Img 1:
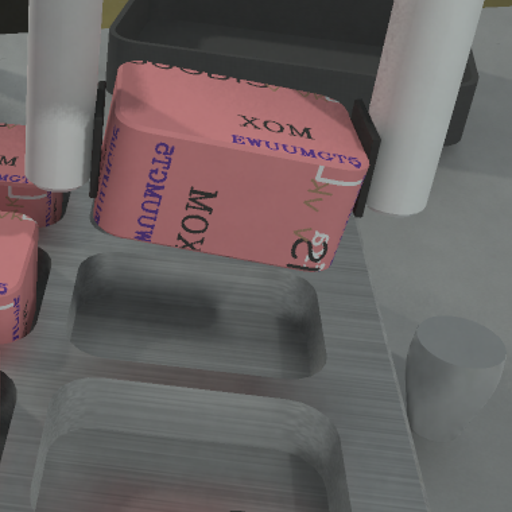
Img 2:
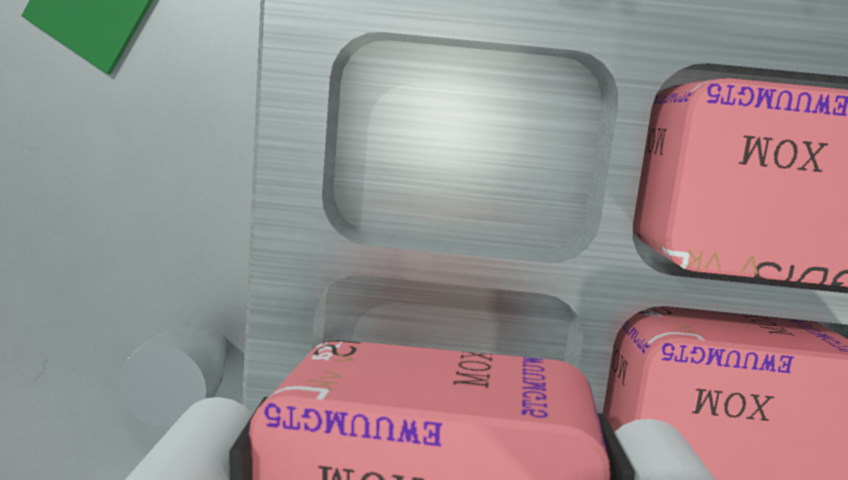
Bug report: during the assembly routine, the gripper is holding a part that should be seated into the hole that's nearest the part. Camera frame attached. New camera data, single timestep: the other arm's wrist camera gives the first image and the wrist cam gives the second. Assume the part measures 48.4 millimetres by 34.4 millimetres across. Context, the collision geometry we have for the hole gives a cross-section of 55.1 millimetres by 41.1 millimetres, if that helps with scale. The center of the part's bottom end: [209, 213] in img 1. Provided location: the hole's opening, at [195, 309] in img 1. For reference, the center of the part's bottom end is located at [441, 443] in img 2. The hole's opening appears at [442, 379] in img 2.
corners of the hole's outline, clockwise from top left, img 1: [82, 247], [313, 272], [331, 384], [59, 353]
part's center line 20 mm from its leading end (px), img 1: [234, 126]
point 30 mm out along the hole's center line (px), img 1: [212, 191]
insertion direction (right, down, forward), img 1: [-0.05, 0.84, 0.54]
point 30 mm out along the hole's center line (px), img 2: [441, 454]
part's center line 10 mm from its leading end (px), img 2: [432, 475]
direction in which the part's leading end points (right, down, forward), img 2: [0.16, -0.19, 0.97]
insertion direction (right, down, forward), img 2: [0.03, -0.19, 0.98]
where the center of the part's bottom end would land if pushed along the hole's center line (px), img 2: [441, 385]
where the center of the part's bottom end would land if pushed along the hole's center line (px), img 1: [195, 306]
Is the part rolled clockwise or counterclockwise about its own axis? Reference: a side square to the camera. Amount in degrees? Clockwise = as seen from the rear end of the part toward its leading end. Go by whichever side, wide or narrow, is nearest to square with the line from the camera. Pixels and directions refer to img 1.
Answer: counterclockwise, 11°
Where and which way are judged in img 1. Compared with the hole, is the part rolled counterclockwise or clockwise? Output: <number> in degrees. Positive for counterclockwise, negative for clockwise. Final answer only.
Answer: 3
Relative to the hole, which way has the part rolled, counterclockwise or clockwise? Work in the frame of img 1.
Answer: counterclockwise
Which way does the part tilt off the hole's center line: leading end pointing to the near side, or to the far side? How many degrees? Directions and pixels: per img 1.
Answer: near side, 1°
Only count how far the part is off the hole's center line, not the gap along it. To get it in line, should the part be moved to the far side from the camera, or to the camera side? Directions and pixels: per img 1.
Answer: To the camera side, 1.3 mm.
